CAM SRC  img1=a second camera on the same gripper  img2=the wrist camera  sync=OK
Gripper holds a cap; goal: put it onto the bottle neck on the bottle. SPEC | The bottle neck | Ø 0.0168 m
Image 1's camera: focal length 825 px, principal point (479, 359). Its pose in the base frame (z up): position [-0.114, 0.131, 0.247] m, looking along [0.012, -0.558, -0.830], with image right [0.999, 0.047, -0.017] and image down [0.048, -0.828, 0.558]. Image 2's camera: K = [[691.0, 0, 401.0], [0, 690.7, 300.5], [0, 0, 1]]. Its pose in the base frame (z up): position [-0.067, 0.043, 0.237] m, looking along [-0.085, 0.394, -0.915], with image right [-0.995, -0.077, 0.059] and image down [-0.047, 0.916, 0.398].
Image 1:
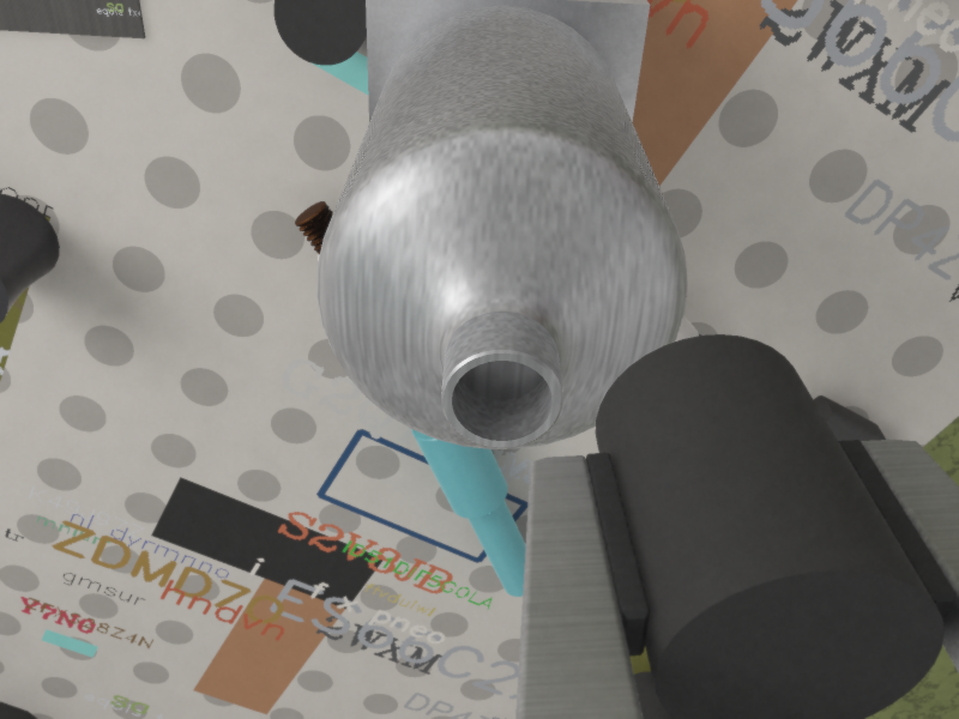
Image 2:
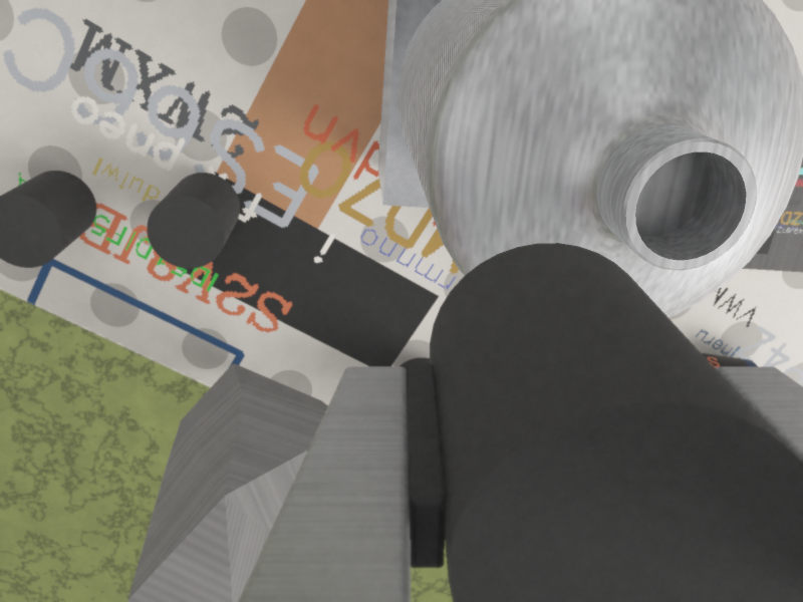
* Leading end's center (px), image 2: (540, 348)
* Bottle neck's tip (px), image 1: (502, 402)
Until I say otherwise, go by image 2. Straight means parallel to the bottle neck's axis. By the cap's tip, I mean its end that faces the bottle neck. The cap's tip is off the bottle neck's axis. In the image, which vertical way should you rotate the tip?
Up
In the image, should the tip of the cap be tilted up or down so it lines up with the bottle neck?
up
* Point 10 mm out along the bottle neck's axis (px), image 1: (502, 449)
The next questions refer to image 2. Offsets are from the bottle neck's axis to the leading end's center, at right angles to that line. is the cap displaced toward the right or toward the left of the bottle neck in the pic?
toward the left
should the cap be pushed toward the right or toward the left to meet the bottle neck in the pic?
toward the right
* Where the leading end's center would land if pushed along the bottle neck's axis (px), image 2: (508, 287)
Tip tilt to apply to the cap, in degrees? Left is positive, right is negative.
+3.4°
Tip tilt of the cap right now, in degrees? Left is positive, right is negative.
-3.4°
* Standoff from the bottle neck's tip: 17 mm
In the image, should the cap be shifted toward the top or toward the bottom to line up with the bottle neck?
Toward the top
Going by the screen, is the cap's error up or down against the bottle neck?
The error is down on the screen.
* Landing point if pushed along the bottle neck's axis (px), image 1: (671, 337)
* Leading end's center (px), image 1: (698, 418)
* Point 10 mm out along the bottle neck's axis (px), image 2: (731, 232)
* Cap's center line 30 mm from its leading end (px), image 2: (628, 551)
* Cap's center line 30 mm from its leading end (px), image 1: (791, 651)
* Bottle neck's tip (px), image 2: (690, 207)
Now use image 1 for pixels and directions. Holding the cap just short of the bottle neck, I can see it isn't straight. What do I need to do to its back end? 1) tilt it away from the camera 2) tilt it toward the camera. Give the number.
2
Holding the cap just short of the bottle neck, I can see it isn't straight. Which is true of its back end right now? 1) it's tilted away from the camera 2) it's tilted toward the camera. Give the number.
1
